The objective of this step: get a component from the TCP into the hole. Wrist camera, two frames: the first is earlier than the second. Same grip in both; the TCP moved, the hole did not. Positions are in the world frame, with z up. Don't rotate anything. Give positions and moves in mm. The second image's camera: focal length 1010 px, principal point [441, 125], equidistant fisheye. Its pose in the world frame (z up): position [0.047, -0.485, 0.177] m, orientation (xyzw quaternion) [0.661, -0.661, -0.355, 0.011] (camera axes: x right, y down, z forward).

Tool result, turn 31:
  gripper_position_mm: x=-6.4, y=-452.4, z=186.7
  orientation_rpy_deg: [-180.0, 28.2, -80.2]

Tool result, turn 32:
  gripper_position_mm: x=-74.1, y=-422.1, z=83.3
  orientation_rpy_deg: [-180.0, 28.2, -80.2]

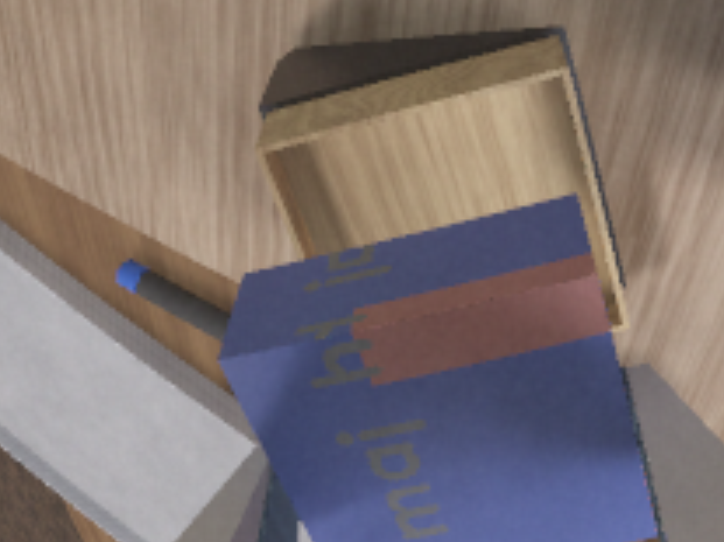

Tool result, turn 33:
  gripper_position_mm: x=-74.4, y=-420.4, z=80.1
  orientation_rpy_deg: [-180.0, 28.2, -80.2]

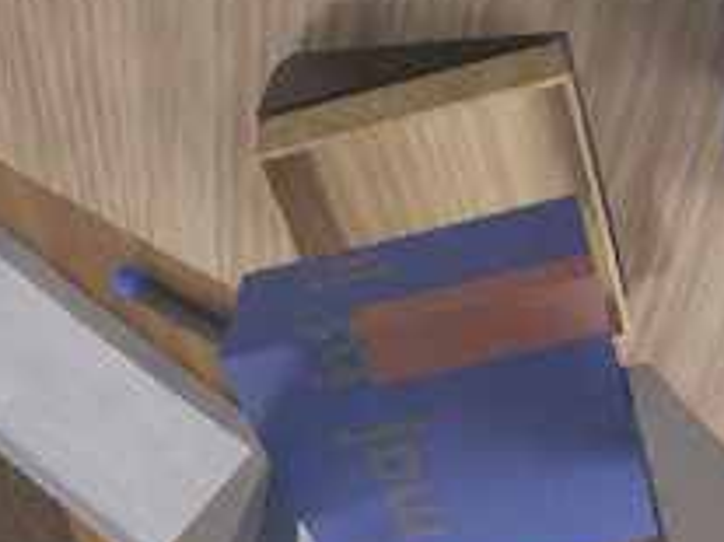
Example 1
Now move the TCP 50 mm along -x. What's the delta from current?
x=-50.0, y=0.0, z=0.0
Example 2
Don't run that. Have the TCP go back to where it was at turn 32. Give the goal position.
x=-74.1, y=-422.1, z=83.3
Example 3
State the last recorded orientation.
[-180.0, 28.2, -80.2]
